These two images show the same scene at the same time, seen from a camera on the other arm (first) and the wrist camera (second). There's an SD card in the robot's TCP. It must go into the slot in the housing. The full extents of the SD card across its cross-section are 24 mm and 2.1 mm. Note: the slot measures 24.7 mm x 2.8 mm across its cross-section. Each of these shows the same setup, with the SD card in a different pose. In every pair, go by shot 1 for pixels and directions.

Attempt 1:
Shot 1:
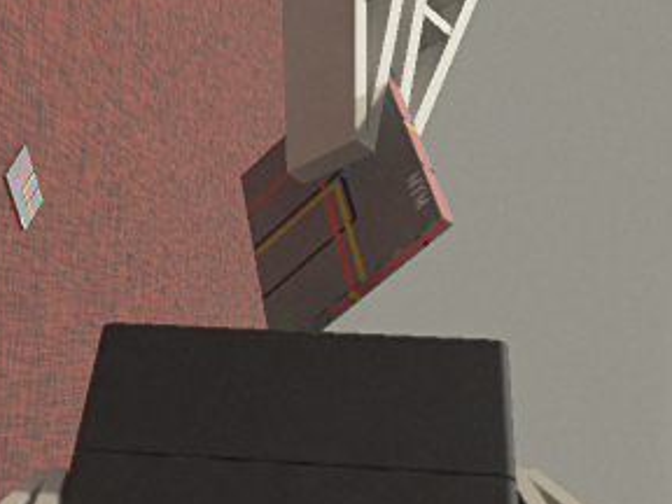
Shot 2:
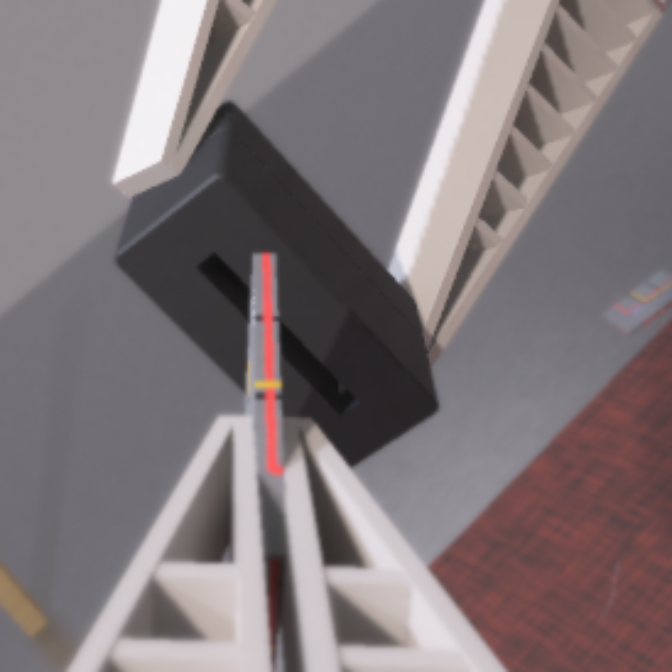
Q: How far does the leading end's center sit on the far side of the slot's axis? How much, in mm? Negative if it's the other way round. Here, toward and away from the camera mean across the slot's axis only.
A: -2
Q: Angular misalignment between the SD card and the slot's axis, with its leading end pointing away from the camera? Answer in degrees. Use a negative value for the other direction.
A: -9.7
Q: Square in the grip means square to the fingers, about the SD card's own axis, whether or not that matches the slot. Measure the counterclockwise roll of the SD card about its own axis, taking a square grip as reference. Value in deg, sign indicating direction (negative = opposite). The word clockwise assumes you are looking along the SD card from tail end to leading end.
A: 0.3

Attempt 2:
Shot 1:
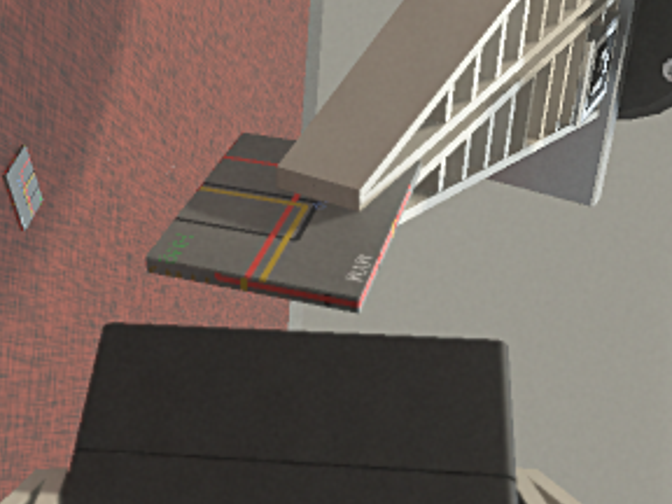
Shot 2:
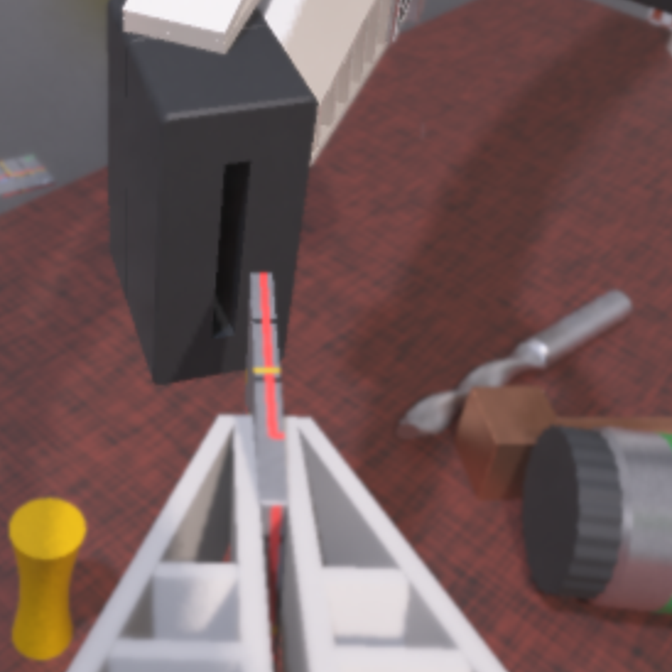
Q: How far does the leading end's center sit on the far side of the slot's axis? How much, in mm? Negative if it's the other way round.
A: 1
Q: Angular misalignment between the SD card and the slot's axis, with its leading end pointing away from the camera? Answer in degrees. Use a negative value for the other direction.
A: -16.3
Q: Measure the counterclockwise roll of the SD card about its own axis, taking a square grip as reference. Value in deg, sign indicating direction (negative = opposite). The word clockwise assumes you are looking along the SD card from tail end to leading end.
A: 0.0

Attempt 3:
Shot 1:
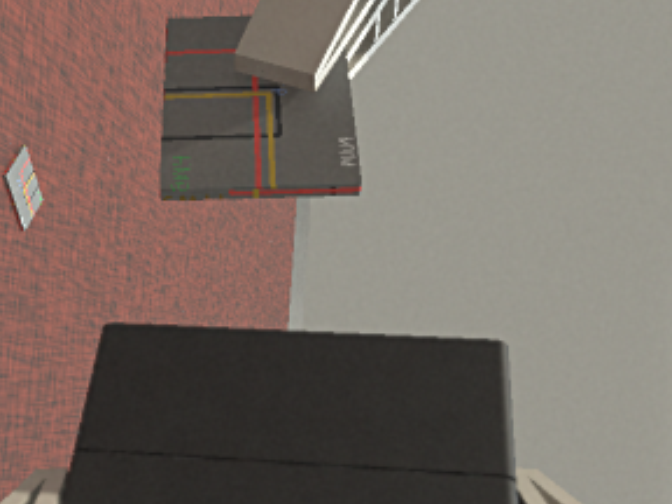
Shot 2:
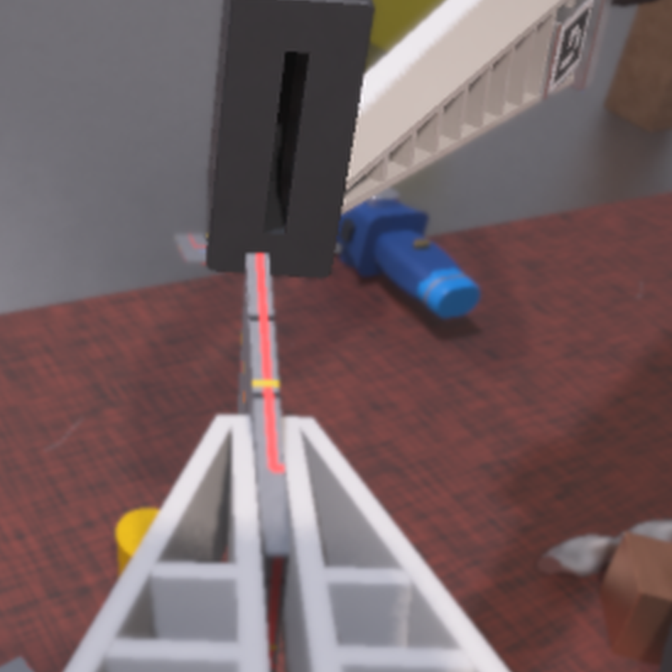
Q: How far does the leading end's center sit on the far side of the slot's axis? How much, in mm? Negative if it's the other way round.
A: 5
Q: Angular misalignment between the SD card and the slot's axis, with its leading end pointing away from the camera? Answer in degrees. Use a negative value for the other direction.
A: 0.4
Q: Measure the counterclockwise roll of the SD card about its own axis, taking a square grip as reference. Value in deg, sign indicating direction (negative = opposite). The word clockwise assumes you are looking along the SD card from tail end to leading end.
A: -0.2
